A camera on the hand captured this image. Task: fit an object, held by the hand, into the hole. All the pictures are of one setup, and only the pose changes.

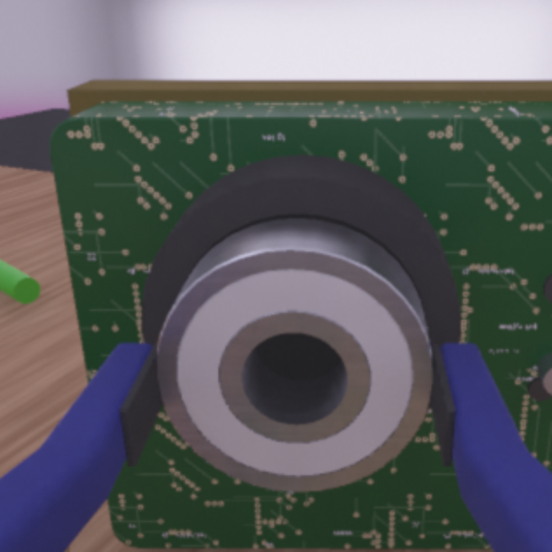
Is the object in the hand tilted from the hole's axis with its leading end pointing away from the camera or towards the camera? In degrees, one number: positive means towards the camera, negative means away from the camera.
0
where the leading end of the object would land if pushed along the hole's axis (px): (301, 334)
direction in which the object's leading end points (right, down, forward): [0.01, -0.42, 0.91]

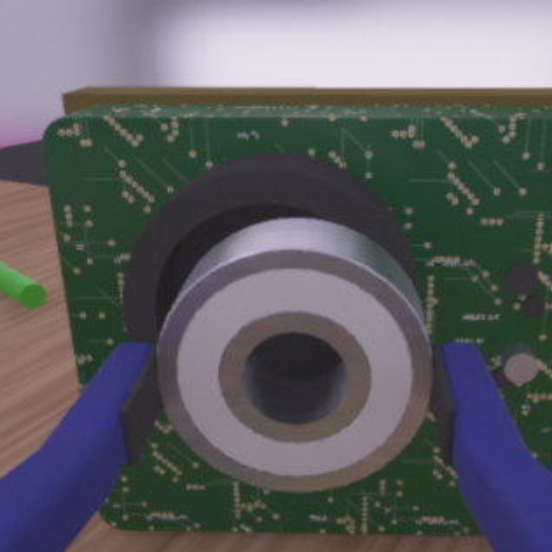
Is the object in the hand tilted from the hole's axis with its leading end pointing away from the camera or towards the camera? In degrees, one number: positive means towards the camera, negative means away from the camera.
+1
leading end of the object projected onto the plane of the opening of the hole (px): (305, 315)
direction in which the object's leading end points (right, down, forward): [0.00, -0.41, 0.91]

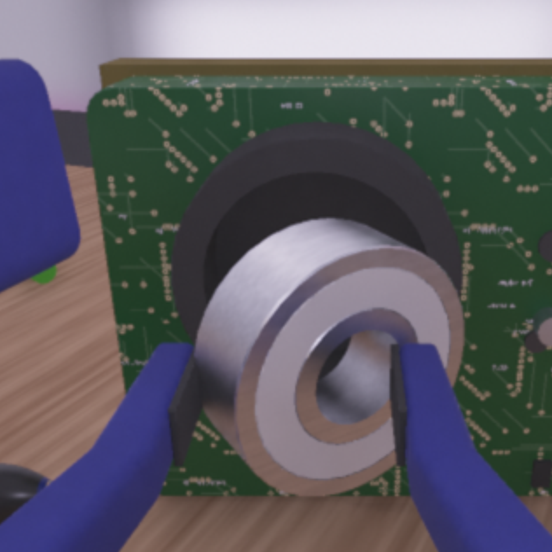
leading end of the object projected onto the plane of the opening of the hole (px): (316, 299)
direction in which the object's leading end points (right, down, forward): [-0.55, -0.38, 0.74]

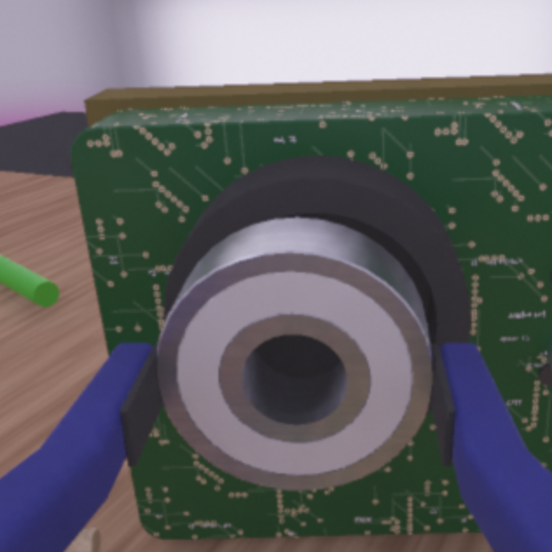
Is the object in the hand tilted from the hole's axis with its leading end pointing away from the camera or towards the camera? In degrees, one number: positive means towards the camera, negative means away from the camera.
+1
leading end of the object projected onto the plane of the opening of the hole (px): (303, 320)
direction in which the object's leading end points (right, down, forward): [0.01, -0.45, 0.90]
